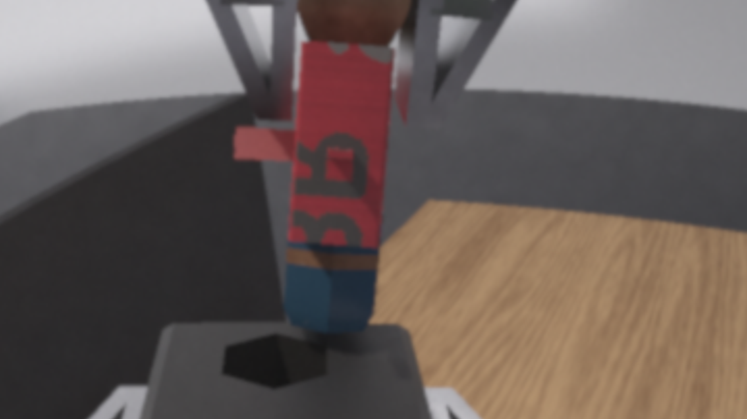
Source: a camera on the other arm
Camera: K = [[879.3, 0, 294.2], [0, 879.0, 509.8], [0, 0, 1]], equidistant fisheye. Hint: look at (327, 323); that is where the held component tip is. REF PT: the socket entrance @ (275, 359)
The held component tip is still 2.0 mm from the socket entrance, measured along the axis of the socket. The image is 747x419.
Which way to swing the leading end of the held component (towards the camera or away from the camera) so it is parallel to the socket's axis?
Away
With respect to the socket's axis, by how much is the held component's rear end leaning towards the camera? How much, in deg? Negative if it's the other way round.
-13
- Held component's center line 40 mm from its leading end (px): (348, 45)
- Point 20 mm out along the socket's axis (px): (275, 222)
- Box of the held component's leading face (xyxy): [291, 315, 363, 332]
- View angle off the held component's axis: 78 deg
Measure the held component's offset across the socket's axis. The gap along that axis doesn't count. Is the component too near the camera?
No
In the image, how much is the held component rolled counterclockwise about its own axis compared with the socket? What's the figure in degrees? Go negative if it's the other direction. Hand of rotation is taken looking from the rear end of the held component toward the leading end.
-4
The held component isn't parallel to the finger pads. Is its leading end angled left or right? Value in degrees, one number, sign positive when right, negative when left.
-2
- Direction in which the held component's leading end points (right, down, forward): [-0.06, 0.91, 0.42]
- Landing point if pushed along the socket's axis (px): (327, 336)
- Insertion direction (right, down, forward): [-0.01, 0.79, 0.62]
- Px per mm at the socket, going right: 7.3
